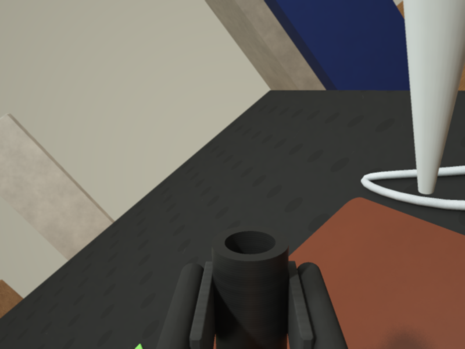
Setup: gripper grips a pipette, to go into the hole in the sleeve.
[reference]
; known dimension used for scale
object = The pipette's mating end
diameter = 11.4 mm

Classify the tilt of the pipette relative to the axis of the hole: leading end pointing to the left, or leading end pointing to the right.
right
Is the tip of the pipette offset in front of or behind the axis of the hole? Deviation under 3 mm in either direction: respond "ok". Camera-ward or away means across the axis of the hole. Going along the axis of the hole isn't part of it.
in front
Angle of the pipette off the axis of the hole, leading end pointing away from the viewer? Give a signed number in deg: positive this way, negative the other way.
7
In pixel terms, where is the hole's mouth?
(250, 242)
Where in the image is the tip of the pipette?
(425, 190)
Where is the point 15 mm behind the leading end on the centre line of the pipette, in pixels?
(433, 100)
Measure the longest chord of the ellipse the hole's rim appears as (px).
51
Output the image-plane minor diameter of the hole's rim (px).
23
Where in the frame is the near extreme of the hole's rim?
(245, 254)
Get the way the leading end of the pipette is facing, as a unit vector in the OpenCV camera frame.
[0.10, 0.91, 0.41]
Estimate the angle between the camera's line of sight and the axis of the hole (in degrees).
63
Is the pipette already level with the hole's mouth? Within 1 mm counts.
no
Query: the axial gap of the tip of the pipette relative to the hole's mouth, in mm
22.1
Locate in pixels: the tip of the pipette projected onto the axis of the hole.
(248, 150)
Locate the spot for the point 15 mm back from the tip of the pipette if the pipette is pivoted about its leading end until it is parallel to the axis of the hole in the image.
(436, 97)
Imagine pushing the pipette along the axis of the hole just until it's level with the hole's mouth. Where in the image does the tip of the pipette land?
(412, 308)
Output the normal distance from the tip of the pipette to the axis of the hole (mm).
38.8
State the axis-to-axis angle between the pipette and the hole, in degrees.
8
